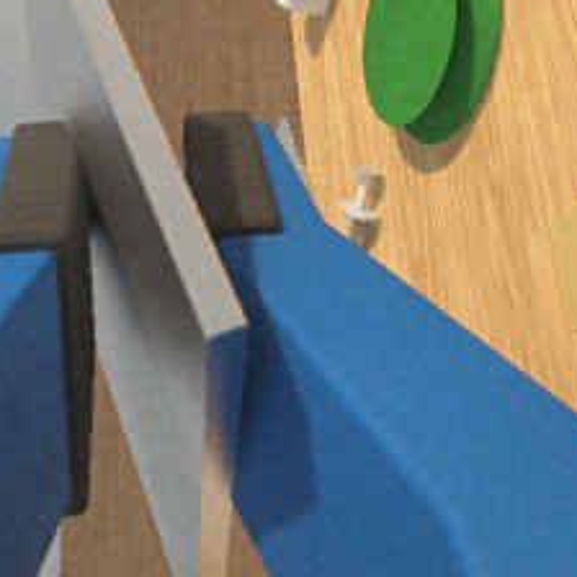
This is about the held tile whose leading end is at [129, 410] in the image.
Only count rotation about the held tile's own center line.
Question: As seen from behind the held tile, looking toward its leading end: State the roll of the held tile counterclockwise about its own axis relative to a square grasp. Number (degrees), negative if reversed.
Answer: 16.9
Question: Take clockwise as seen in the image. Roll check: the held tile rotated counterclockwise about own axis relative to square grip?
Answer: yes
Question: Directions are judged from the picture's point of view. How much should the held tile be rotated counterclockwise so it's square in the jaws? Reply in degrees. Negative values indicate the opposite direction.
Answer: -16.9
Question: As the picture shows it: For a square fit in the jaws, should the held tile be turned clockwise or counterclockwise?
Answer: clockwise
